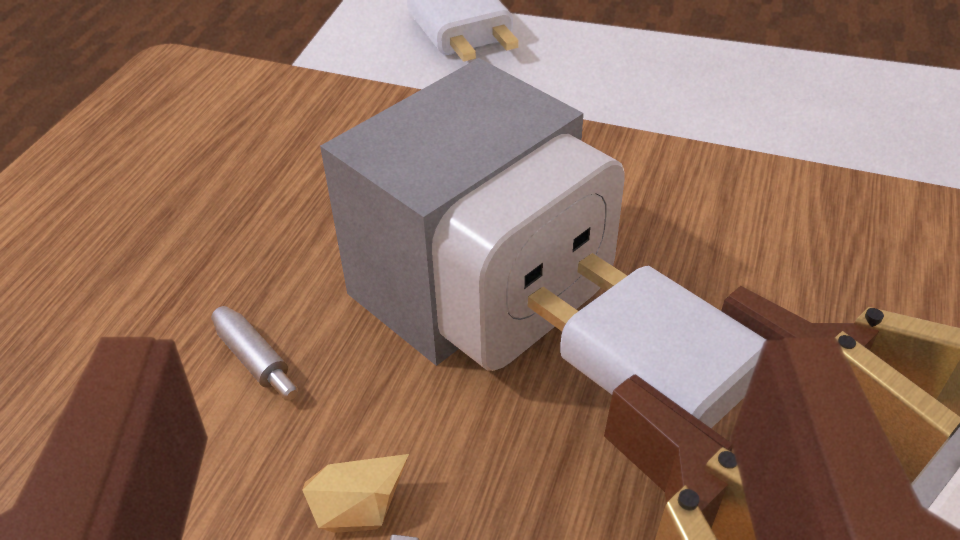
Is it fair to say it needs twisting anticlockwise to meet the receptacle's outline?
Yes
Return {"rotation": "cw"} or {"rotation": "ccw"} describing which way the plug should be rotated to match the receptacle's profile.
{"rotation": "ccw"}
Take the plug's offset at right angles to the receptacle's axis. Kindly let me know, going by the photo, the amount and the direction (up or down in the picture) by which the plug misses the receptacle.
Down, 5.0 mm
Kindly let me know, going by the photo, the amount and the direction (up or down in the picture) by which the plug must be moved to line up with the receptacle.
Up, 5.0 mm
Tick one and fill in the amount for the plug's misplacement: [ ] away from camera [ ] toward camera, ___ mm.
Toward camera, 4.3 mm
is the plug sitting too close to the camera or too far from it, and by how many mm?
too close to the camera, 4.3 mm
